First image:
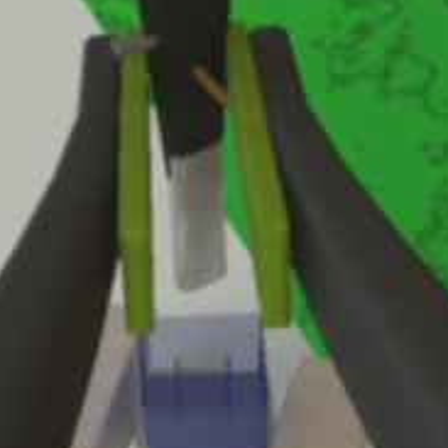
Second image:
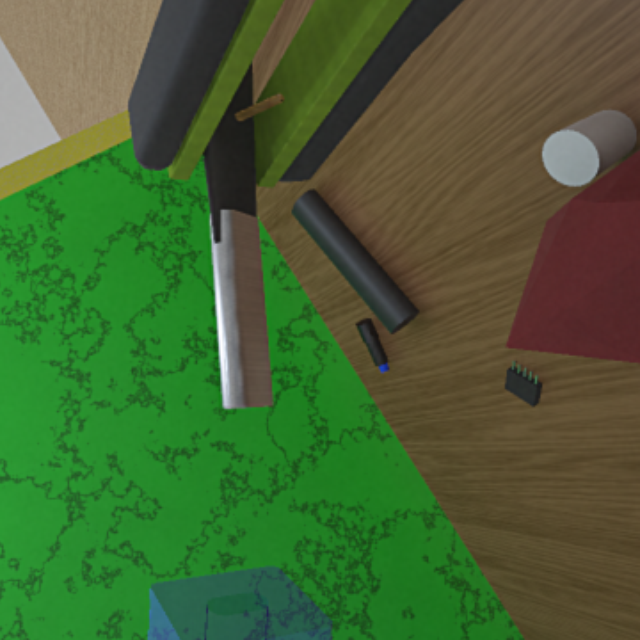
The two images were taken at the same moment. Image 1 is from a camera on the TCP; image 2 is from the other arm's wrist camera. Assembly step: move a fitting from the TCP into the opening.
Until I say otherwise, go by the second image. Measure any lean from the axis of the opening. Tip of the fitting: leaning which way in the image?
Right
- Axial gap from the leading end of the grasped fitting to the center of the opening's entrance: 19 mm
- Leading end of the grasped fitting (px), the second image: (248, 407)

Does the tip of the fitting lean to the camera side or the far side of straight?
It leans to the camera side, by 14.4°.

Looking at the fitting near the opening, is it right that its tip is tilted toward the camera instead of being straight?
Yes
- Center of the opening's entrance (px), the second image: (237, 603)
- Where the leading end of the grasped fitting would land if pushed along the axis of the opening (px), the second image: (237, 600)
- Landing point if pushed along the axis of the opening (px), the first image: (203, 356)

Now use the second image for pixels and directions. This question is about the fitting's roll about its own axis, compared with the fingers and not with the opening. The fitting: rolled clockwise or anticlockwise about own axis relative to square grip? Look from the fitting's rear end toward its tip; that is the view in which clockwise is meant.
Anticlockwise
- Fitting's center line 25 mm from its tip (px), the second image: (229, 147)
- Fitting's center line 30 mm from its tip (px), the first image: (188, 40)
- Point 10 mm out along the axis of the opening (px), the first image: (201, 319)
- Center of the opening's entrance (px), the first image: (202, 360)

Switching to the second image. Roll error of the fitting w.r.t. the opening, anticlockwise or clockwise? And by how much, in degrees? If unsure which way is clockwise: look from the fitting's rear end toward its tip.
Anticlockwise, 27.2 degrees

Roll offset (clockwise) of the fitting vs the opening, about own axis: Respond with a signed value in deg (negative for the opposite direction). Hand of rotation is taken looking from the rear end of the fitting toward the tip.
-27.2
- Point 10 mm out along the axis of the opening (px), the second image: (243, 500)
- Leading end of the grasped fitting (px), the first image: (201, 277)

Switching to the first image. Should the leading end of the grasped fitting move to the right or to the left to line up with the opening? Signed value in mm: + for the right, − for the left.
0
